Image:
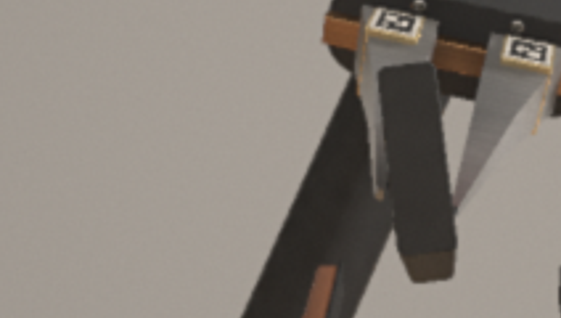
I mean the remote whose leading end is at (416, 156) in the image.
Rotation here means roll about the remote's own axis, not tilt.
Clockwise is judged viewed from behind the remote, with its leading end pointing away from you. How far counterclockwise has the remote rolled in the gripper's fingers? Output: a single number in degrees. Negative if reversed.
-20

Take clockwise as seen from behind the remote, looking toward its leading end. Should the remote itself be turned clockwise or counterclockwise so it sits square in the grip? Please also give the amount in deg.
Counterclockwise, 20 deg

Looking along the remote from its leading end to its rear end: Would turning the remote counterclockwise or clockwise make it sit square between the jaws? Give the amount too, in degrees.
Clockwise, 20 deg

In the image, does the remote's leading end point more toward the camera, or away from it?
Toward
